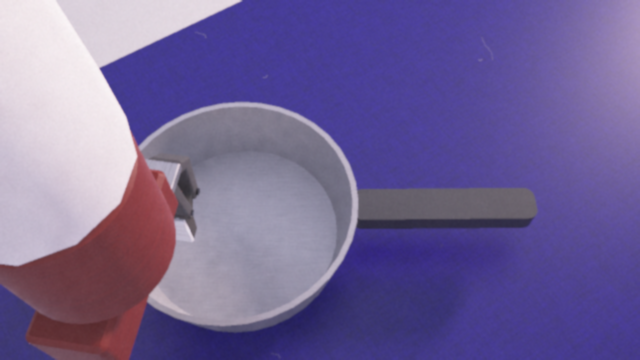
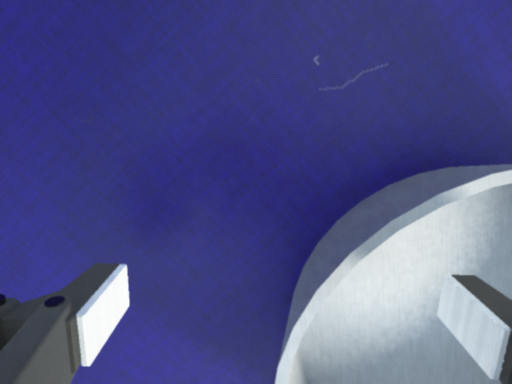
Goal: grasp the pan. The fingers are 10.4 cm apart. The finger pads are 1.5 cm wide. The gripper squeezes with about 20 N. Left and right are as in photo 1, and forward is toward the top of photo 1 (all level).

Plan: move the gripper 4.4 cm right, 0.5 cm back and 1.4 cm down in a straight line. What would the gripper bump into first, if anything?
Nothing
